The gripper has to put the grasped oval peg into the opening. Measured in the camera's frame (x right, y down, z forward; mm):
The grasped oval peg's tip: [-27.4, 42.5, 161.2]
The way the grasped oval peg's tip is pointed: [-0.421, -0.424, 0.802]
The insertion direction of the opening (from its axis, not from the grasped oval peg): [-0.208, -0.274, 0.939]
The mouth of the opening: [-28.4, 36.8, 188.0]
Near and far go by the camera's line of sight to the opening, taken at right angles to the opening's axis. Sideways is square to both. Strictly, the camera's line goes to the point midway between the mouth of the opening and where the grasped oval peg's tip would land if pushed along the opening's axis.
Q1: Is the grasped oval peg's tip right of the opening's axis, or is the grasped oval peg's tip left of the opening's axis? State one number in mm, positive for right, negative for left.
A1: -4.6
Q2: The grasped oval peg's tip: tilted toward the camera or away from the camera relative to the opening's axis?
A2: Toward
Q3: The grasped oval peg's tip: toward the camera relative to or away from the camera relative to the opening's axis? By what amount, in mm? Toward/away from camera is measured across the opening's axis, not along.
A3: Toward, 2.3 mm
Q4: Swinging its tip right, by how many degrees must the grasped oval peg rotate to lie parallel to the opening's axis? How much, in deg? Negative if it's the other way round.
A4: 12
